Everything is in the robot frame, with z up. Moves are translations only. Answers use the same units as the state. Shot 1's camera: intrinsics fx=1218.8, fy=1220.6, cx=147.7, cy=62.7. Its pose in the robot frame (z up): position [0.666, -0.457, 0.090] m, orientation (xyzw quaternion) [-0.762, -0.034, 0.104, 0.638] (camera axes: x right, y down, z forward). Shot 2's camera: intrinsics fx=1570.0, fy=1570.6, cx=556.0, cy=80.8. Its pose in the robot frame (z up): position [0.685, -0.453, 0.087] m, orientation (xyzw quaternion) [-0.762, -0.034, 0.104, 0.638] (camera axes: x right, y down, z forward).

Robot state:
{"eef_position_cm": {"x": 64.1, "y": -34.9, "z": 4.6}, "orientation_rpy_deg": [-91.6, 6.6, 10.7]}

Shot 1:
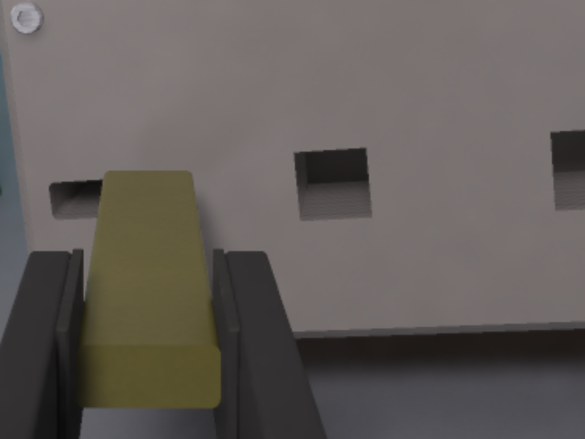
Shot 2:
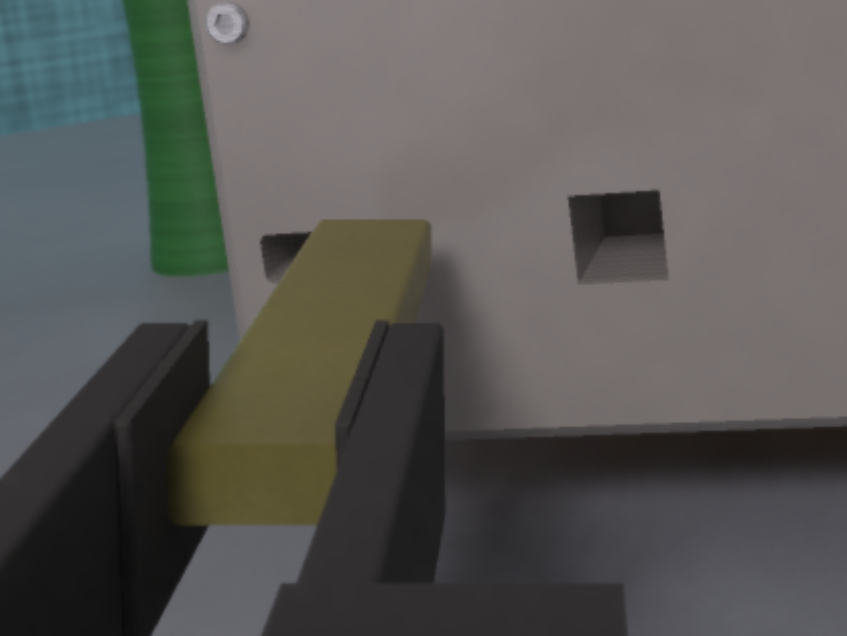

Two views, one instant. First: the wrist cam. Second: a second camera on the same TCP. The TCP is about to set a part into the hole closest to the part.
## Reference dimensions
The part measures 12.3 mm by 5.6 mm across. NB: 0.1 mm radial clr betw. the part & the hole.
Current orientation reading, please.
[-91.6, 6.6, 10.7]
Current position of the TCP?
{"x": 64.1, "y": -34.9, "z": 4.6}
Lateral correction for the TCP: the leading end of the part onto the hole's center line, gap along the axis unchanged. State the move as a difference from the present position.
{"x": -1.1, "y": 0.0, "z": -0.4}
